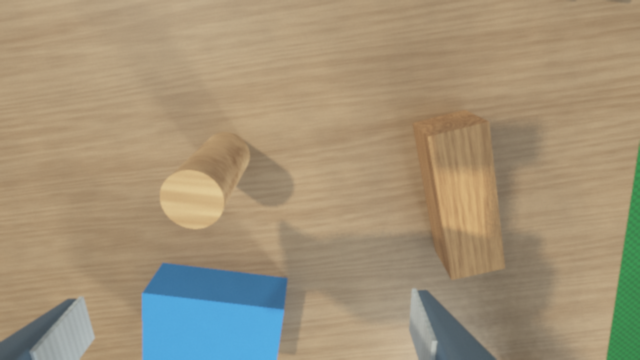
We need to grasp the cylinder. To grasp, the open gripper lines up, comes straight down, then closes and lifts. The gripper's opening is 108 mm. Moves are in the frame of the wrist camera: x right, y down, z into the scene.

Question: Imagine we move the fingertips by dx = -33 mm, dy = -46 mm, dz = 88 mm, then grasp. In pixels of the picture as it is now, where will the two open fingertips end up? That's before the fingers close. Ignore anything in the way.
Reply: (122, 179) and (314, 175)

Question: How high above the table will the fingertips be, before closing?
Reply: 47 mm

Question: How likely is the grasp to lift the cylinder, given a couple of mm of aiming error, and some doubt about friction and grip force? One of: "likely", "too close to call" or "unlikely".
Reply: likely
